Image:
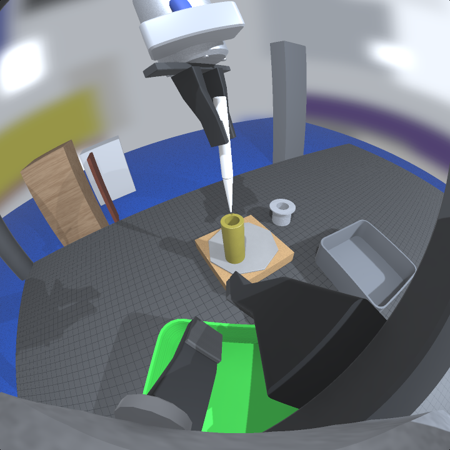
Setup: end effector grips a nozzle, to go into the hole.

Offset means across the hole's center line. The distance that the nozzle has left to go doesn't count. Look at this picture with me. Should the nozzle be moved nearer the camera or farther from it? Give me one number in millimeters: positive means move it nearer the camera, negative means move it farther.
+6.3 mm

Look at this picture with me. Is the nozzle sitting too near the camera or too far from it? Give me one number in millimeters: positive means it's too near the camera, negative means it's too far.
-6.3 mm
